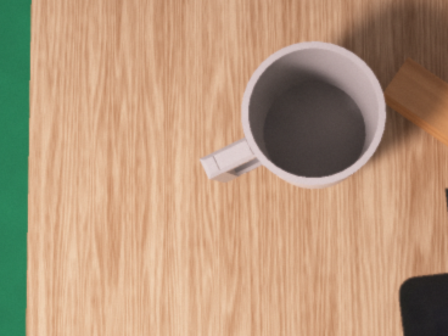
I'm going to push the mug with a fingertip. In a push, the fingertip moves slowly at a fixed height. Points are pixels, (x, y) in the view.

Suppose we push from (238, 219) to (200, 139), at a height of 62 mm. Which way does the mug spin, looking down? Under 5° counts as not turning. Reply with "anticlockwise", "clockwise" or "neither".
clockwise
